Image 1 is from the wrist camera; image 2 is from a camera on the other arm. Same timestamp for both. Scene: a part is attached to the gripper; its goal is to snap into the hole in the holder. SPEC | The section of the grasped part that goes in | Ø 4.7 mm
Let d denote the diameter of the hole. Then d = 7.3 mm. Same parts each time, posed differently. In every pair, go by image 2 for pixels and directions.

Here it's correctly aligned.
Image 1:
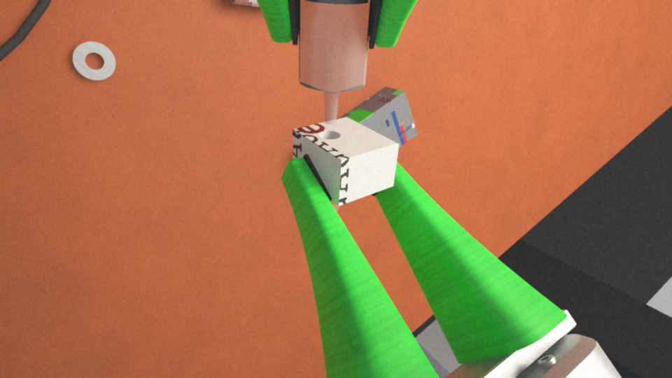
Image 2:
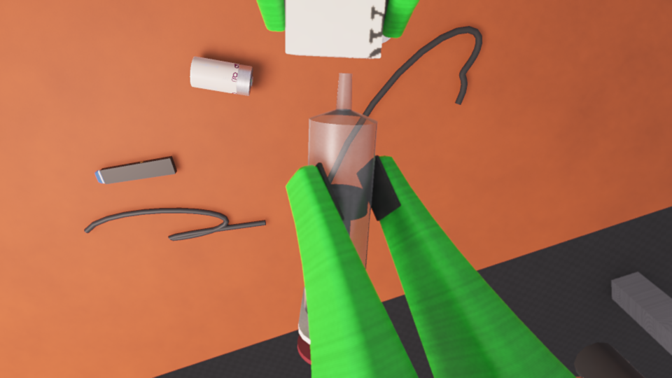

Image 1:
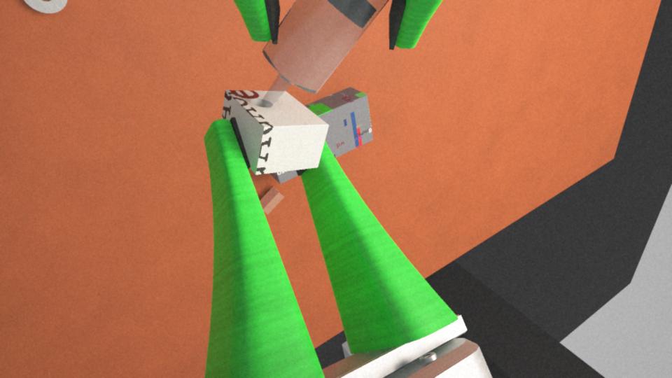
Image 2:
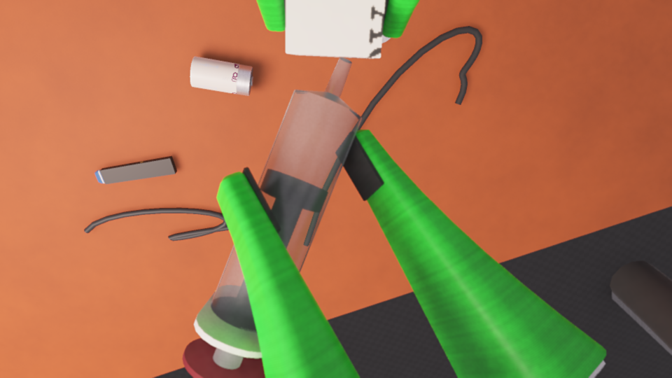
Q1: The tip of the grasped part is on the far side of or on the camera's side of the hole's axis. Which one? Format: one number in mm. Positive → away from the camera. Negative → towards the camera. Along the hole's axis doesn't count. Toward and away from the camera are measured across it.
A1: -2.9
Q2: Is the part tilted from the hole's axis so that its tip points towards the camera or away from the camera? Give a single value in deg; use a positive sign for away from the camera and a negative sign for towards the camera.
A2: 15
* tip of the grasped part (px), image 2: (345, 60)
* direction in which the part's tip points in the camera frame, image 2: [0.37, -0.93, -0.05]

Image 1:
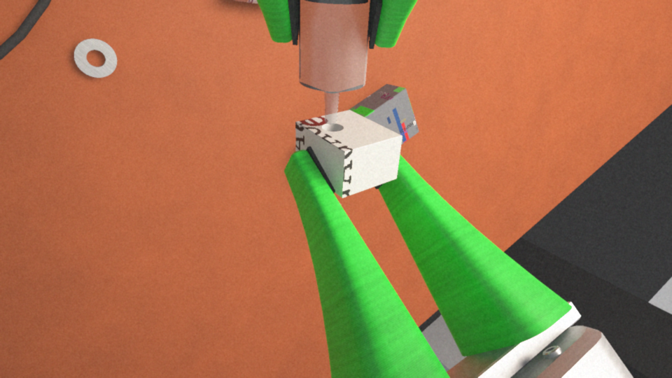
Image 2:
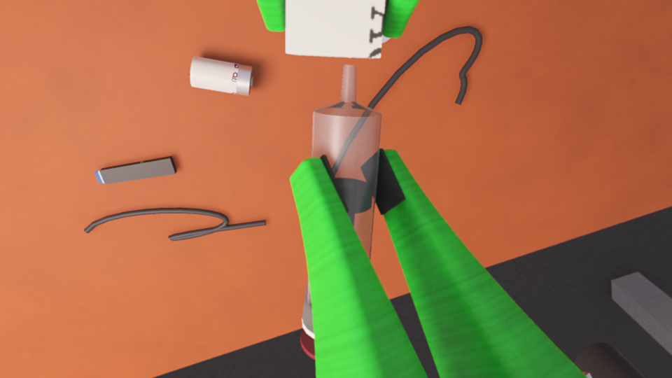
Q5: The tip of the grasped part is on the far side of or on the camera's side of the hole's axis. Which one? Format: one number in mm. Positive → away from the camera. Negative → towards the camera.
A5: -0.3
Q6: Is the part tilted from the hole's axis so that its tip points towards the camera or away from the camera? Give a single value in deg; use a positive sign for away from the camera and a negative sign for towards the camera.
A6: 0
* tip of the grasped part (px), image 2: (350, 65)
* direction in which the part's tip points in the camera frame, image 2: [0.05, -0.95, -0.30]

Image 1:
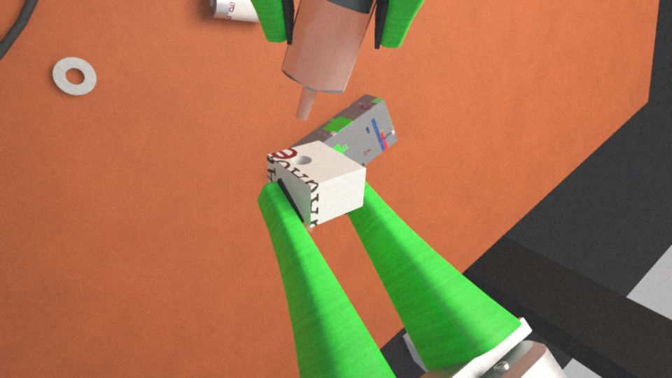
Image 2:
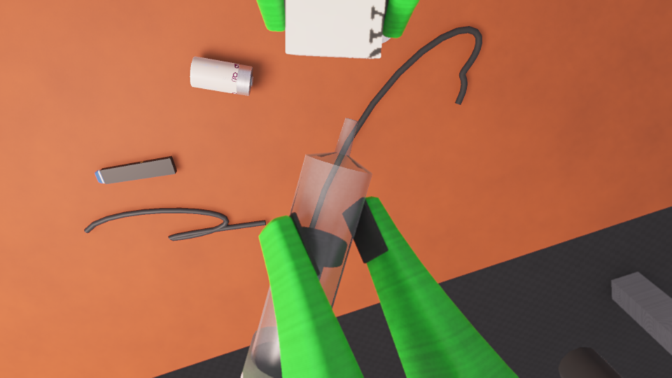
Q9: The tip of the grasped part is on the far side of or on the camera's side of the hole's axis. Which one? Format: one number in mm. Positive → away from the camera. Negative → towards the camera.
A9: -3.0
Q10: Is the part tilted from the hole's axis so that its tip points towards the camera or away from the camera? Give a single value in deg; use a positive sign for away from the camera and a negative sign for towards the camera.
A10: 11
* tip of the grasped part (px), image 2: (351, 119)
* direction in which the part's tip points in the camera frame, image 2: [0.27, -0.95, -0.12]

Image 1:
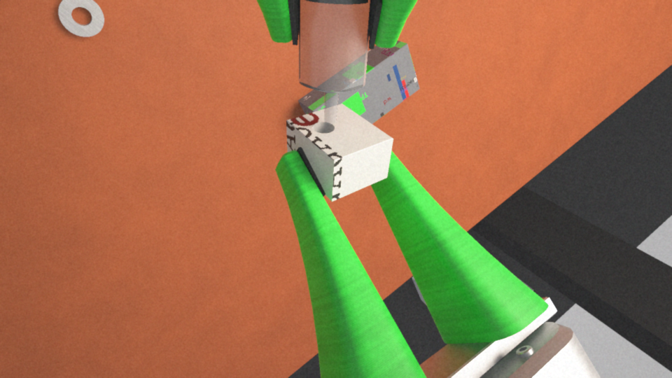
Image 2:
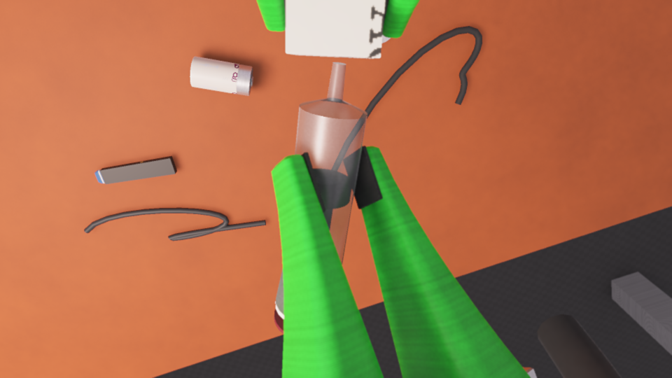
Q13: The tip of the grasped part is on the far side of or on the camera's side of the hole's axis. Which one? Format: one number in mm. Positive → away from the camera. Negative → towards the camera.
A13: -0.9
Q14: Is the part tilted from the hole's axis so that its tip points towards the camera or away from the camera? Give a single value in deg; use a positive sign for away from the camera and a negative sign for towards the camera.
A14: -7
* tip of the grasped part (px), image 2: (339, 63)
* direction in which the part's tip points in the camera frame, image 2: [0.13, -0.90, -0.41]

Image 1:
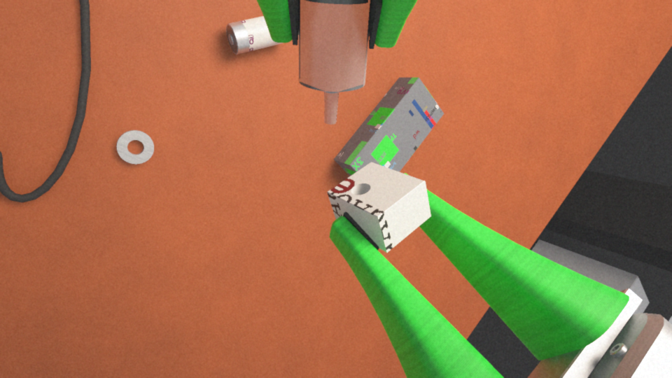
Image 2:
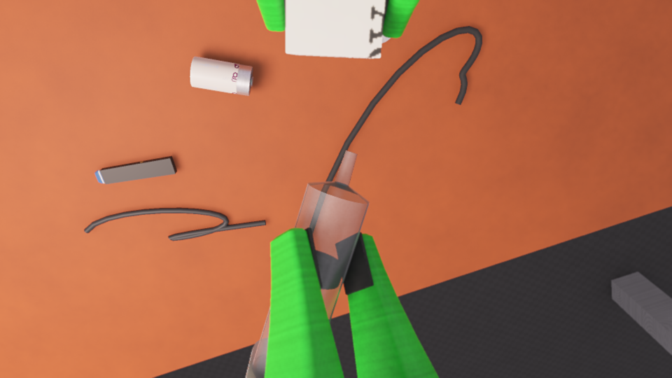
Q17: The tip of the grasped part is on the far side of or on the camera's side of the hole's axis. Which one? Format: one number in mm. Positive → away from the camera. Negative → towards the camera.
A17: 2.4
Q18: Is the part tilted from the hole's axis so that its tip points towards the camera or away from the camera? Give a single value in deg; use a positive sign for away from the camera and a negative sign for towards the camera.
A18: 10
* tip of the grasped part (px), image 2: (351, 152)
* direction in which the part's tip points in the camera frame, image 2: [0.30, -0.94, -0.14]
